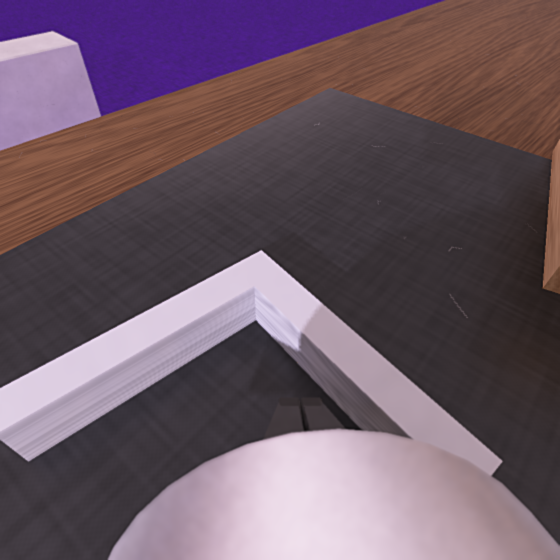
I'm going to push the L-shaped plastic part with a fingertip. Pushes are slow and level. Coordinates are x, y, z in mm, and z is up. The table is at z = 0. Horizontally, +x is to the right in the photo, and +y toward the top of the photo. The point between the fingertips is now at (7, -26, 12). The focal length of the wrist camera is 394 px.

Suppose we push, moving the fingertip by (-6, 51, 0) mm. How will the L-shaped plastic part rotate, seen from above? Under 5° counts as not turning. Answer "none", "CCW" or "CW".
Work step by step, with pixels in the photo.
The push goes from (299, 413) to (282, 304).
In the photo, it goes mostly up.
The center of mass is at (248, 357).
The push's line passes right of the center of mass.
Pushing up, right of the center of mass, turns it counterclockwise.
Answer: CCW
